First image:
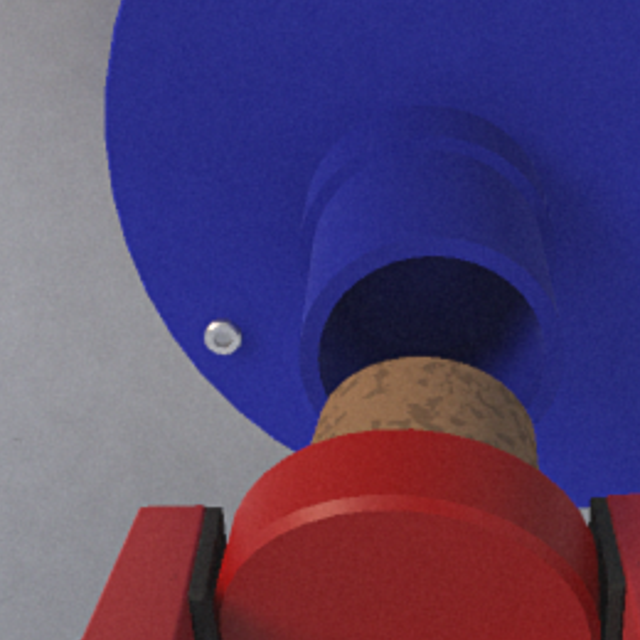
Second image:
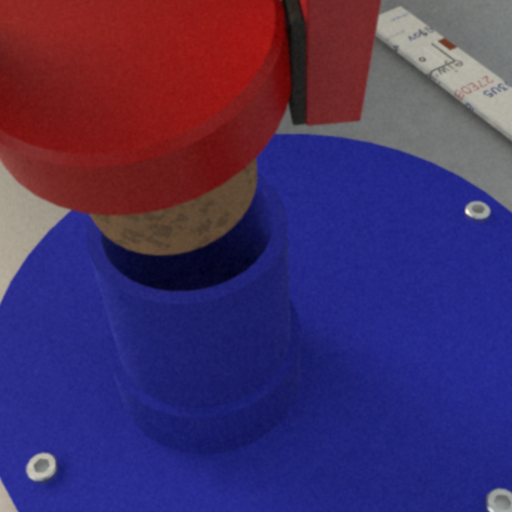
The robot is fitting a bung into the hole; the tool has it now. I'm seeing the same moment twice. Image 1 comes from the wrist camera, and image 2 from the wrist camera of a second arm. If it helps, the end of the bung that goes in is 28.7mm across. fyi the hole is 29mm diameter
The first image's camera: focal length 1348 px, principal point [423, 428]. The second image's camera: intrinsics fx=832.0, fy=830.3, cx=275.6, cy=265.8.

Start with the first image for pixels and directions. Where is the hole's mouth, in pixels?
[431, 360]
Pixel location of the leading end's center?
[426, 443]
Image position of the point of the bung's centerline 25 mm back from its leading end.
[408, 599]
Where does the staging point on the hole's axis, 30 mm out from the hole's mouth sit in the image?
[437, 492]
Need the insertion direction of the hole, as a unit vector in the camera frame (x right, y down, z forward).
[-0.02, -0.52, 0.86]
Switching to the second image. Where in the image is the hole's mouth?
[187, 224]
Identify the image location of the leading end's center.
[171, 181]
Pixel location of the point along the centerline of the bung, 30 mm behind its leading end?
[120, 35]
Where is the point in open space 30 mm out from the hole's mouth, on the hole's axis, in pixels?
[164, 78]
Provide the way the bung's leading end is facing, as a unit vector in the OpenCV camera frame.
[0.10, 0.51, 0.86]
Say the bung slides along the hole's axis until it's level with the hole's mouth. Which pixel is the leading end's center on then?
[181, 242]
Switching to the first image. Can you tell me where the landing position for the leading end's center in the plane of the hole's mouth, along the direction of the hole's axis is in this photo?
[424, 387]
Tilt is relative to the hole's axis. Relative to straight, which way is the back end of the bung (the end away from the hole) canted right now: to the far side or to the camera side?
Far side
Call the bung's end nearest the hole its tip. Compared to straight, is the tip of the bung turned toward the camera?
Yes
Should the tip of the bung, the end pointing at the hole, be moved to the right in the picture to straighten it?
No
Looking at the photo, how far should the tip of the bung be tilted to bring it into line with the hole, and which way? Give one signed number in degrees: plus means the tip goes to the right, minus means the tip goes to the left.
-5°
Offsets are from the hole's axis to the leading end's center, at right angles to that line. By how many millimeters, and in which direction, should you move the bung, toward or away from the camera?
4 mm toward the camera
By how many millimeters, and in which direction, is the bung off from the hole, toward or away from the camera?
4 mm away from the camera
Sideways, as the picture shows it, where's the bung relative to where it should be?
Too far left
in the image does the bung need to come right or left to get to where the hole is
right
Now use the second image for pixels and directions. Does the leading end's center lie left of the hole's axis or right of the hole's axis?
left
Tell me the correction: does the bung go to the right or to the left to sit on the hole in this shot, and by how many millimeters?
To the right, 1 millimeter
